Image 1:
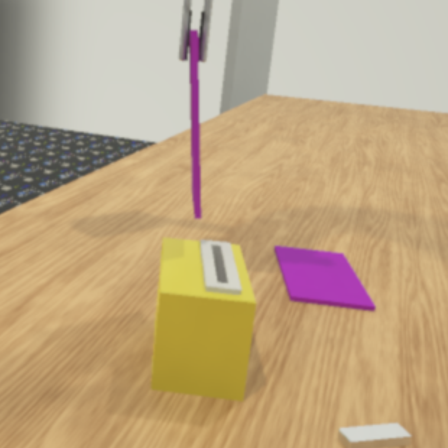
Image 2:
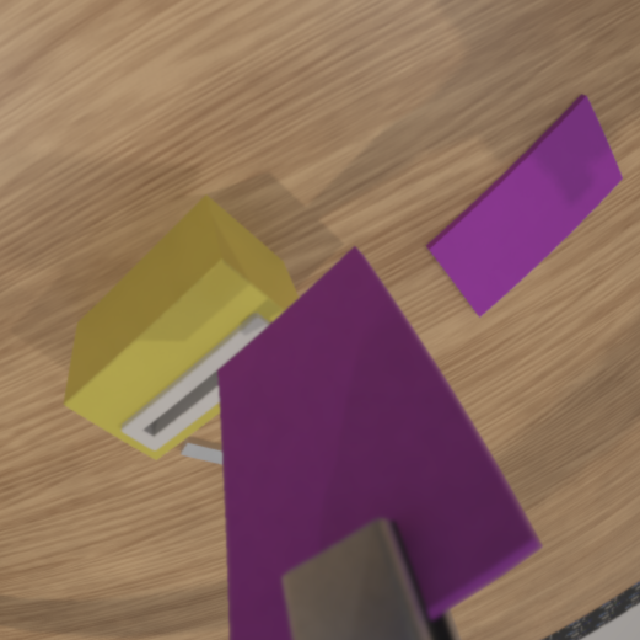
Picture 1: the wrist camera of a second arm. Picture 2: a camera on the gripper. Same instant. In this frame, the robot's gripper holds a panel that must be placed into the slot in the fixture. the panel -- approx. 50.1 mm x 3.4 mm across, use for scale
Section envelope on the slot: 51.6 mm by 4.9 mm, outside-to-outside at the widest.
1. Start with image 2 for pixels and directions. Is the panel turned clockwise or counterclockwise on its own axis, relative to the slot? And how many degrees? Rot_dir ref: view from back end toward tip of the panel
0°
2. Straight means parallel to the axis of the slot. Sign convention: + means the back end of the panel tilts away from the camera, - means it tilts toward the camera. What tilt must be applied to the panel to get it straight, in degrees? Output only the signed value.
+6
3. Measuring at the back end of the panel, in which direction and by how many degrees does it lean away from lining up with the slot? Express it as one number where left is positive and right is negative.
+3°
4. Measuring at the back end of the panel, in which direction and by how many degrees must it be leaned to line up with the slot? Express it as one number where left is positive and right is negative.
-3°
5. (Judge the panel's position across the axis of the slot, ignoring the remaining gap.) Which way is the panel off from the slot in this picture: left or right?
right
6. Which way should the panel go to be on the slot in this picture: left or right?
left
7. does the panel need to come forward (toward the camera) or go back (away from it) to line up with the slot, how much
back, 32.8 mm
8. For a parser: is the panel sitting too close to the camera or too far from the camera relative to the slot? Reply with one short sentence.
It is too close to the camera.
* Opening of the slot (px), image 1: (219, 262)
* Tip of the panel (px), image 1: (196, 206)
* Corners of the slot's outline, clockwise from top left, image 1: (211, 243), (220, 244), (228, 283), (217, 282)
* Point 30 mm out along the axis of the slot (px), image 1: (226, 203)
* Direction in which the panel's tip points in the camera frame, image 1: [0.05, 0.98, 0.20]
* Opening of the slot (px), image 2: (202, 391)
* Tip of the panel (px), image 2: (288, 314)
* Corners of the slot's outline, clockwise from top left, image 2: (142, 430), (256, 337), (266, 346), (153, 437)
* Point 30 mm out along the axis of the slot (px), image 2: (210, 461)
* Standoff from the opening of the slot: 14.8 mm
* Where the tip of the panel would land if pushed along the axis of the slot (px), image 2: (277, 285)
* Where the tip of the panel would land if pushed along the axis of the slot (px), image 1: (193, 232)
